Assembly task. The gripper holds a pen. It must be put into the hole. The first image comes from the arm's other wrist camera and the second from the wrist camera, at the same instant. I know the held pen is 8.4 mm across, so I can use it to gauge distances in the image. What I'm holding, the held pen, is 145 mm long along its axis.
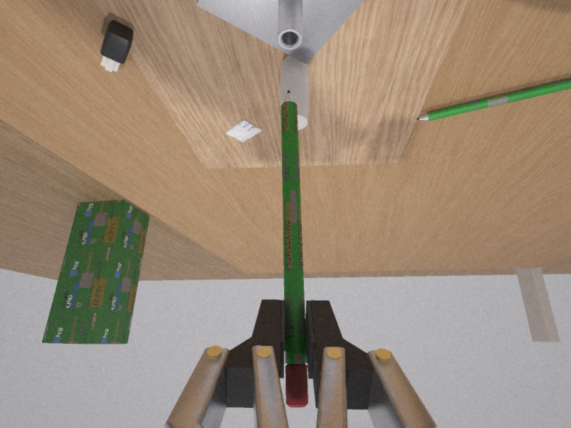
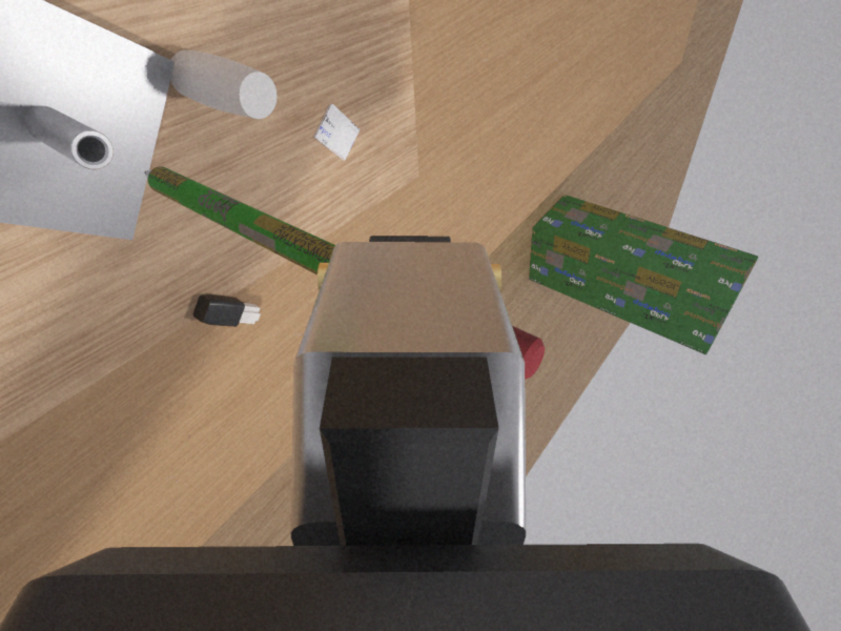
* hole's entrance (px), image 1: (289, 39)
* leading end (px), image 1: (288, 90)
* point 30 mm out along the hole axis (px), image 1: (289, 82)
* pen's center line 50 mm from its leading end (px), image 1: (290, 175)
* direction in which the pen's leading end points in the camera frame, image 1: [-0.02, -0.93, 0.36]
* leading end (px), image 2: (145, 172)
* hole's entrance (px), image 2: (92, 150)
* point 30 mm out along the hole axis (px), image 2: (133, 172)
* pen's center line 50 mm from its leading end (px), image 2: (231, 214)
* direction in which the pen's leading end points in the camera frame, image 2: [-0.77, -0.38, 0.51]
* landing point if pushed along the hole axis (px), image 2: (101, 148)
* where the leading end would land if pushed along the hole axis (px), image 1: (289, 44)
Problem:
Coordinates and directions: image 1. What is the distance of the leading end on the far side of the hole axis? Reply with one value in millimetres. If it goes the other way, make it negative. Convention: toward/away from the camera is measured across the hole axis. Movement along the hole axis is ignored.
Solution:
3
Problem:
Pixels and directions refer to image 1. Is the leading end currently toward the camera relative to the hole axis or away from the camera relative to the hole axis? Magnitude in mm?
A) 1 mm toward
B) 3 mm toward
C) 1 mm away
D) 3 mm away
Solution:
D
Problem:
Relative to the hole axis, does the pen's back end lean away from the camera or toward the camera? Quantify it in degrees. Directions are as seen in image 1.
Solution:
0°
